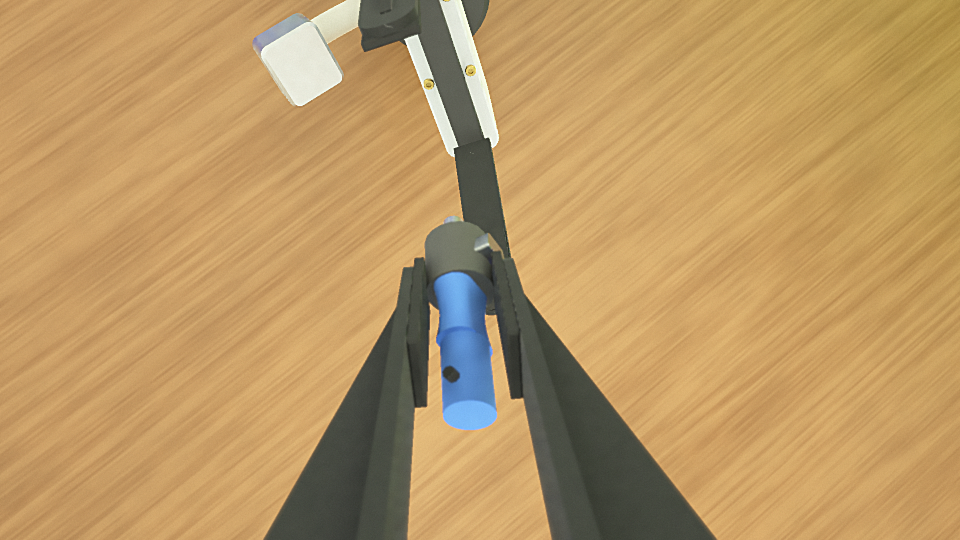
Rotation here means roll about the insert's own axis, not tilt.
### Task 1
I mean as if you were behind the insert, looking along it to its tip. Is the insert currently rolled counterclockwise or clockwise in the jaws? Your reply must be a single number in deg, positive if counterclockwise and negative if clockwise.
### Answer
26

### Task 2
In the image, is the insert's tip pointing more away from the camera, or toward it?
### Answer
Away

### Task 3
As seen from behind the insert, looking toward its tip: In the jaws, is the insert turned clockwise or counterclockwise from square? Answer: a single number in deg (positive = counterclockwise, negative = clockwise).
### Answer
26

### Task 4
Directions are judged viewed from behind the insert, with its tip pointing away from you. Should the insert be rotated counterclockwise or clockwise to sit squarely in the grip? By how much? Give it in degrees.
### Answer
Clockwise, 26°
